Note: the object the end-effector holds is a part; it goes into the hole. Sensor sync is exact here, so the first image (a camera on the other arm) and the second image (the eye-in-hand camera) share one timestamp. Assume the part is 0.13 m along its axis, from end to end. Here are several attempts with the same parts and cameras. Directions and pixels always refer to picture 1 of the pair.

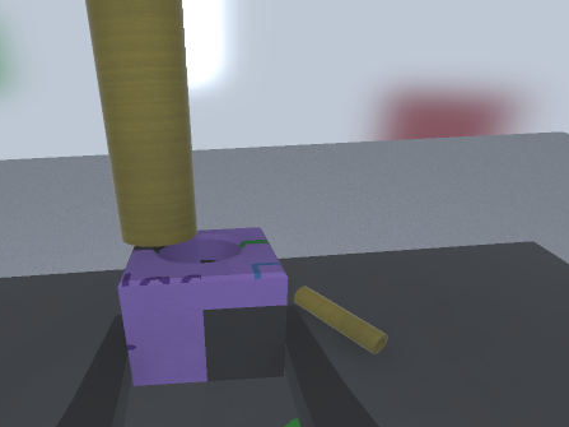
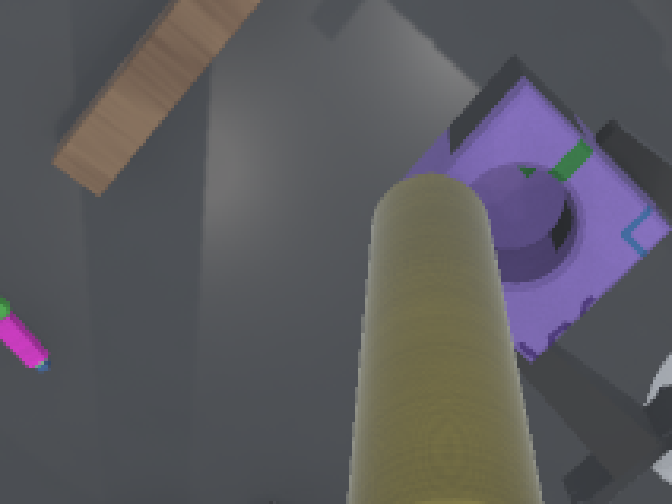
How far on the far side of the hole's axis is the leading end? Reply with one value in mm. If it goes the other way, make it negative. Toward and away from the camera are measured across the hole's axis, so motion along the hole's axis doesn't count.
16
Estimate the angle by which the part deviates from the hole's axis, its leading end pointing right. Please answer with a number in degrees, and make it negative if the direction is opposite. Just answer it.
0
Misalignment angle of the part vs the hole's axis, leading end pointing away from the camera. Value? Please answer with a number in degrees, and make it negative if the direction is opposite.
0
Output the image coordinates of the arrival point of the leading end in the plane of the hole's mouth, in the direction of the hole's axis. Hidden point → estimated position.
(160, 236)

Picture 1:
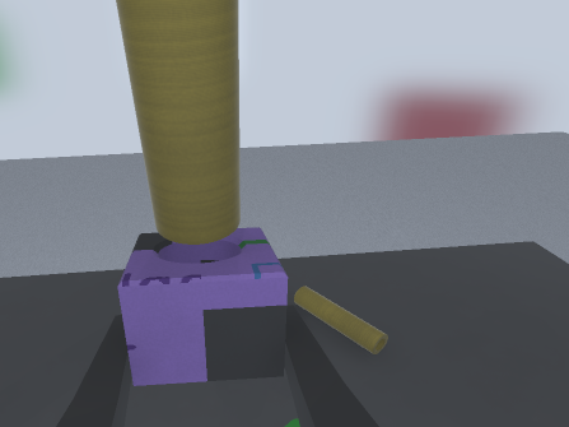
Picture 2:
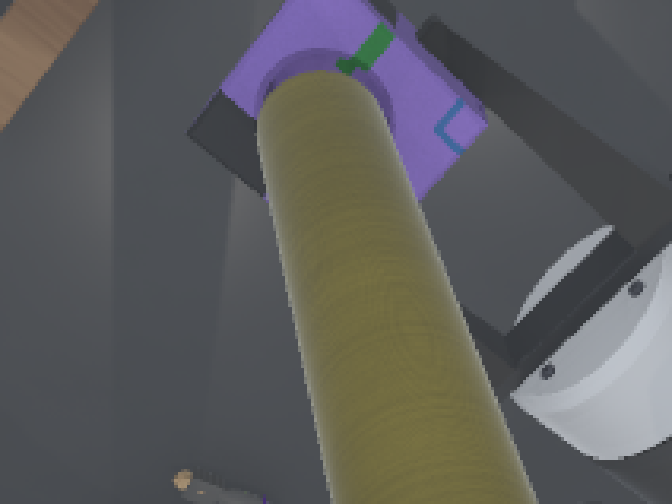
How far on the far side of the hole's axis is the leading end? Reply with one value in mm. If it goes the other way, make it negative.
0
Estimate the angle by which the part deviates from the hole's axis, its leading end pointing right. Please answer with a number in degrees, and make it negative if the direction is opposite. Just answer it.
2
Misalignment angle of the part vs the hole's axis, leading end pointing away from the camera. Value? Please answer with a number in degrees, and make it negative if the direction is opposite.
17
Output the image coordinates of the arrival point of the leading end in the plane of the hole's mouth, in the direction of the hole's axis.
(199, 246)

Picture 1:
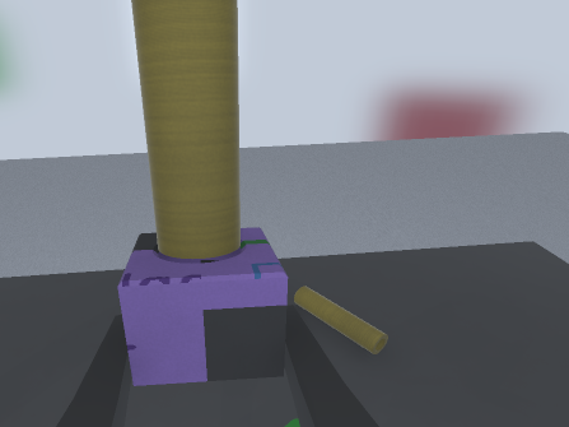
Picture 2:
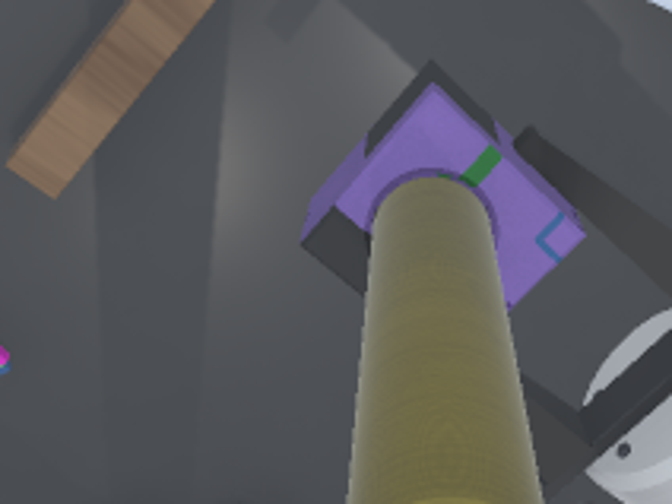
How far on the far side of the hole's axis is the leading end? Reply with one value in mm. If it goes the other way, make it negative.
0
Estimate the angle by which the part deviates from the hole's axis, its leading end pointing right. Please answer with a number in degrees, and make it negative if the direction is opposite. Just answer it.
0
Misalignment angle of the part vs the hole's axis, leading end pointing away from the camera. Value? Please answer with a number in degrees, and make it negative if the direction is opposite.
0
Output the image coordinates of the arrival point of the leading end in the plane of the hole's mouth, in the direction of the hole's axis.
(199, 246)

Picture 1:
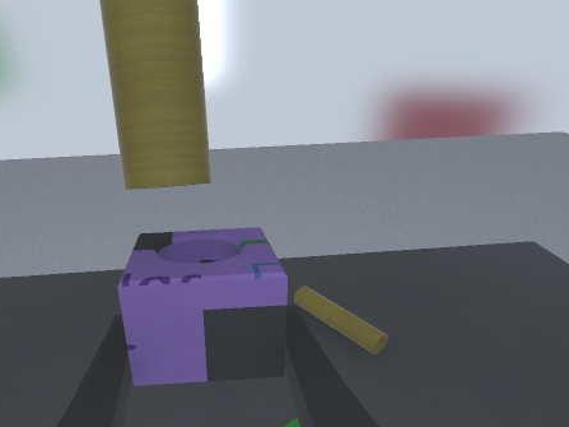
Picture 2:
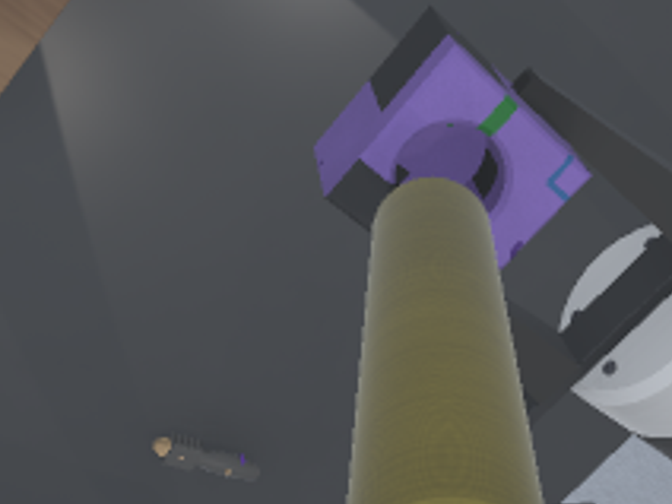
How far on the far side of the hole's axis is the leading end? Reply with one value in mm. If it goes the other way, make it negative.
4
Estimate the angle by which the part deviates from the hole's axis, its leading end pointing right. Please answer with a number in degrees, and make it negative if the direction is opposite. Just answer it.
1
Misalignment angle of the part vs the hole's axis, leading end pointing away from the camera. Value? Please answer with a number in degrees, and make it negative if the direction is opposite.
-10
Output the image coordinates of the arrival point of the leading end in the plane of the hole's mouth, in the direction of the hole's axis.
(173, 245)

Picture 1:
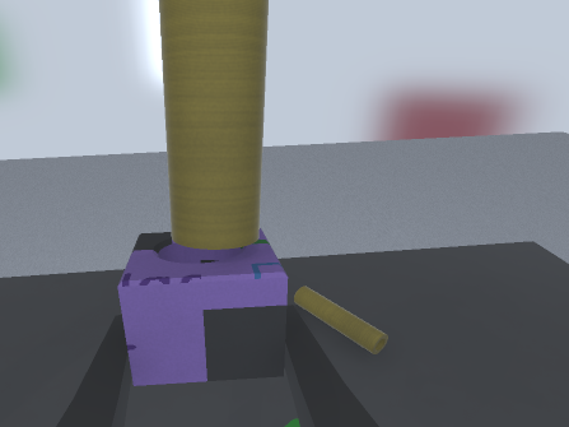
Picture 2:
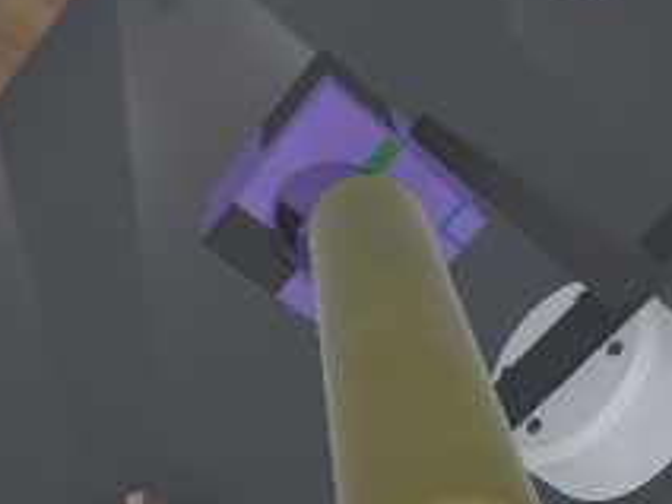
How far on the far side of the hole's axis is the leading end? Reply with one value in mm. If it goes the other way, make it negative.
-5
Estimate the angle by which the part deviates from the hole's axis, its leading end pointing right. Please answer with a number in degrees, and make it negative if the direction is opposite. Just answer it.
-2
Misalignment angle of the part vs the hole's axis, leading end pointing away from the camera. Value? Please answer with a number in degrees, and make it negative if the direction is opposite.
-1
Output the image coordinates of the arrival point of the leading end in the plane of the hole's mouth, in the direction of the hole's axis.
(215, 251)
